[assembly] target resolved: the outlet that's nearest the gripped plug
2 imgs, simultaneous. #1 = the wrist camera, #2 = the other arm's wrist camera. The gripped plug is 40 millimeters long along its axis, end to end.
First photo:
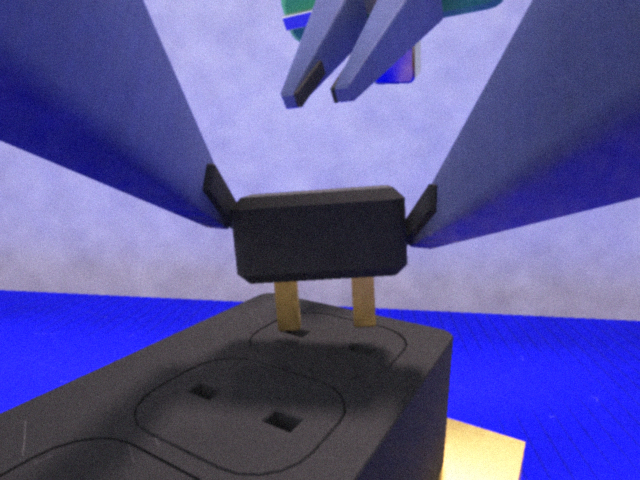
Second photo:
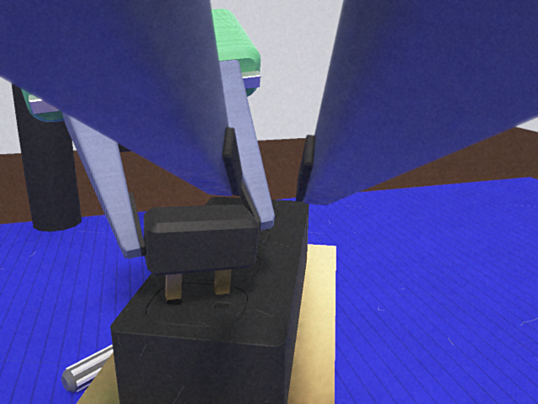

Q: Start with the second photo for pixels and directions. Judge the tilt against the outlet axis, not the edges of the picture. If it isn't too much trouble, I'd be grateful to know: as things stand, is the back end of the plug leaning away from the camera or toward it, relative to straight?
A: Toward

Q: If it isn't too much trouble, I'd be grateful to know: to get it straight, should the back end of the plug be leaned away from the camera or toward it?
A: Away

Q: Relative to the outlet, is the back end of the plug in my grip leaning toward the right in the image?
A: Yes

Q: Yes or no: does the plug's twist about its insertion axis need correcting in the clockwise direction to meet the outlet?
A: Yes
